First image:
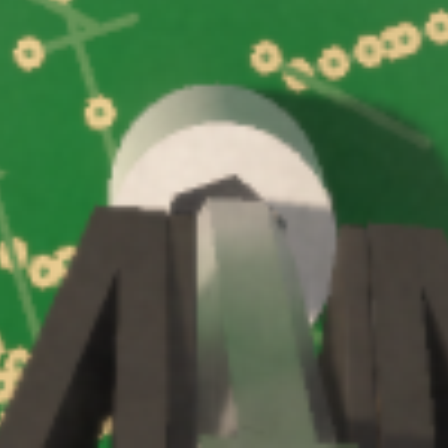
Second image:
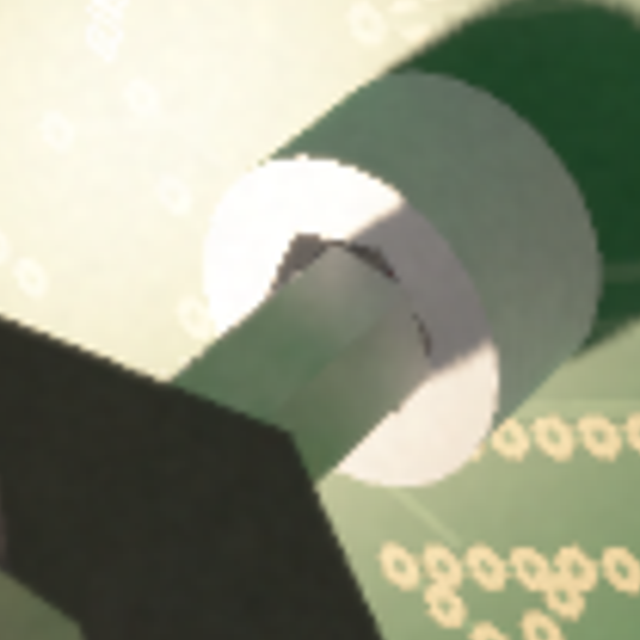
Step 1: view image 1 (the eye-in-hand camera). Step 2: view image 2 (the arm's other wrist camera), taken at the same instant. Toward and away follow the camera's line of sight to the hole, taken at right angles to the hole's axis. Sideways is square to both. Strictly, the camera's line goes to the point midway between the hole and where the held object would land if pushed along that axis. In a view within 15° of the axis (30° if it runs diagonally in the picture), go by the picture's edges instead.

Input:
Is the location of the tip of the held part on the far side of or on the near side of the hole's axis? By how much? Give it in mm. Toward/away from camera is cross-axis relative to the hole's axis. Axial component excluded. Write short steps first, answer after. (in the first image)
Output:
The first image: tip at (235, 251), hole at (223, 243)
The second image: tip at (361, 324), hole at (346, 321)
Let g be the gap along the axis, d the offset away from the first image's camera, and s the offset to the right in the first image
s ≈ 0.6 mm
In the first image it looks 0.5 mm out along the axis: 0.28 g + 0.96 d - 0.01 s = 0.5
In the second image it looks -0.4 mm out along the axis: 0.65 g - 0.09 d - 0.75 s = -0.4
Solving: g = 0.1 mm, d = 0.5 mm
Final answer: far side, 0.5 mm

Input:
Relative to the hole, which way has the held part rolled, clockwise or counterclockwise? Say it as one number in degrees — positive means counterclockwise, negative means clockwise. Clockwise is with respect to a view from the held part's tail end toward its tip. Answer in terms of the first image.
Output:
-21

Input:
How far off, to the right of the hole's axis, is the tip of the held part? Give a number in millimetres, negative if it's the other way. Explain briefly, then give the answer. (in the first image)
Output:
Tip at (235, 251), hole at (223, 243)
Gap along the axis ≈ 0.2 mm
Pushed straight in, it lands at (235, 250)
Its miss has a component of 10.7 px right
Scale that way ≈ 18.98 px/mm
Offset = 10.7 / 18.98 = 0.6 mm
Final answer: 0.6

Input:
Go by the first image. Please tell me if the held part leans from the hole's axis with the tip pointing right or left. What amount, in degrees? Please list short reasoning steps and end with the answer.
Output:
Tip at (235, 251)
20 mm back along its center line: (256, 393)
If it were straight, that would be at (256, 393)
The difference has a component of 0.0 px right
At about 22.53 px/mm, that's 0.0 / 22.53 = 0.0 mm
Its tail end leans asin(0.0 / 20) = 0° that way
Final answer: 0 degrees
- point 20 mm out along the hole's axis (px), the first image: (242, 383)
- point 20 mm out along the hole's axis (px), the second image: (40, 592)
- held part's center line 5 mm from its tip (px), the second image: (292, 385)
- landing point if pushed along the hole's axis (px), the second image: (363, 322)

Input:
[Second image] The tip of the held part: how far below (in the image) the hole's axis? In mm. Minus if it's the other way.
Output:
0.4
